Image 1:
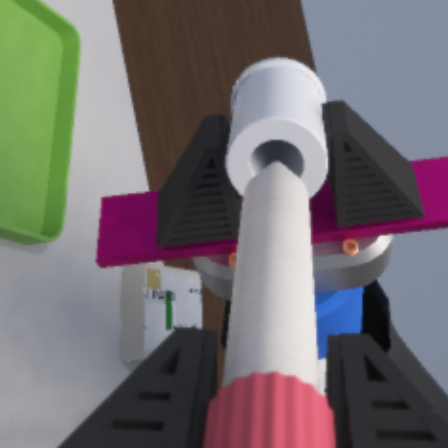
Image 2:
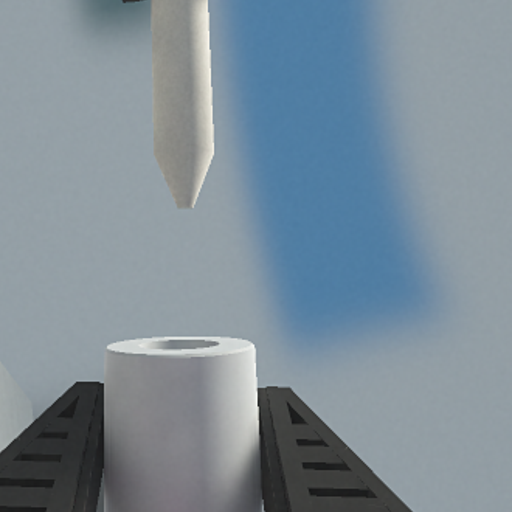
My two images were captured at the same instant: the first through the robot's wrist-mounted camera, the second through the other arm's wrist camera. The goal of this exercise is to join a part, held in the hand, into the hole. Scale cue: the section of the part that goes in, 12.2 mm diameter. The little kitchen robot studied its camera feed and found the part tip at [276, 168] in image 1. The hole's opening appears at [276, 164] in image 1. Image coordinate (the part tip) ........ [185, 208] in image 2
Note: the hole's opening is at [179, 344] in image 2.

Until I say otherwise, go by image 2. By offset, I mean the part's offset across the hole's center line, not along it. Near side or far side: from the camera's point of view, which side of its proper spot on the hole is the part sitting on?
Far side

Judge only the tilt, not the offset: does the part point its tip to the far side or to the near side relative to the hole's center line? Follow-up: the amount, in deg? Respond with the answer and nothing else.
0 degrees
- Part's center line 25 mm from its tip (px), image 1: [274, 245]
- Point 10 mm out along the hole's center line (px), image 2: [177, 282]
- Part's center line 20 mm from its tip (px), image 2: [182, 111]
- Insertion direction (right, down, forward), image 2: [0.02, 0.97, -0.22]
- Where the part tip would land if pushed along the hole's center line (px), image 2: [189, 335]
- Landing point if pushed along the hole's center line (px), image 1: [277, 116]
